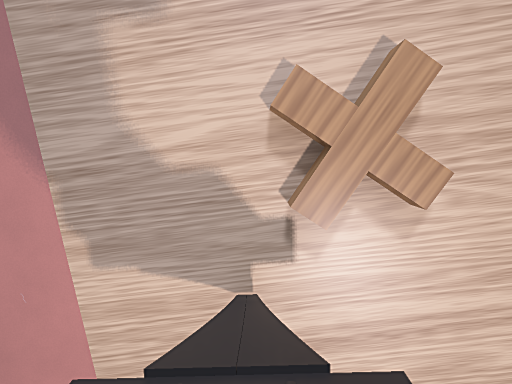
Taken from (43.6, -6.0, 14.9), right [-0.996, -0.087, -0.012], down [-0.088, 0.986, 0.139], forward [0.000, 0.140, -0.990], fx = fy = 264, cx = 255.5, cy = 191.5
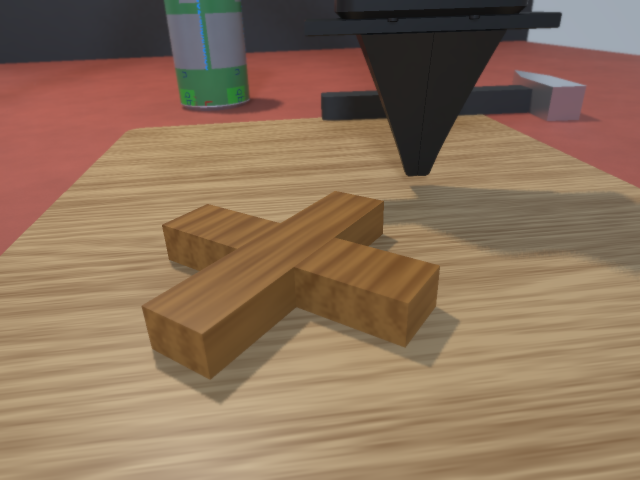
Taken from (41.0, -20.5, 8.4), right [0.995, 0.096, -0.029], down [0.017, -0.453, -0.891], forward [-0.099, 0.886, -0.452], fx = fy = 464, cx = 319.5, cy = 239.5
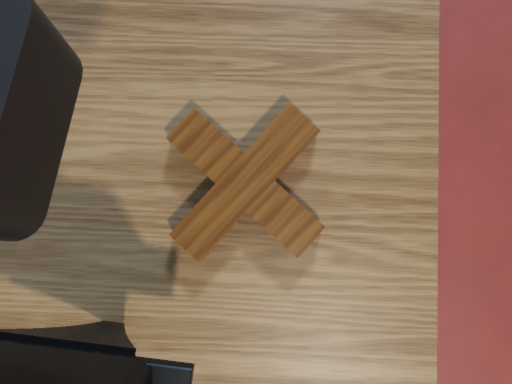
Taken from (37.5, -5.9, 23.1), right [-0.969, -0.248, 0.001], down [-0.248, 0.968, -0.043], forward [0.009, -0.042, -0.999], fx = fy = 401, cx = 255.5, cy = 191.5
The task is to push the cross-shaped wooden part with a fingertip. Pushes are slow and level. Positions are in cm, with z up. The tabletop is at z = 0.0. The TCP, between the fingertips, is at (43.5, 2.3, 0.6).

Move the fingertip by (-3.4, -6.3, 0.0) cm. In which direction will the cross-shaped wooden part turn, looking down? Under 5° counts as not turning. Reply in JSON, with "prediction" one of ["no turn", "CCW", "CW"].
{"prediction": "no turn"}
